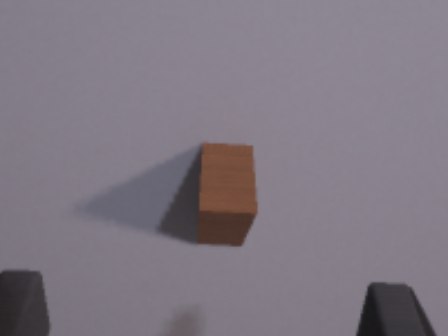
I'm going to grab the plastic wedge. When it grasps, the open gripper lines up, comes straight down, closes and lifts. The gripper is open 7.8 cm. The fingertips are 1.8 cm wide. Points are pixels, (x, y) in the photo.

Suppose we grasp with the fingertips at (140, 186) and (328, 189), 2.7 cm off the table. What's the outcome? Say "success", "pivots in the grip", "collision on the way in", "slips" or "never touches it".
success
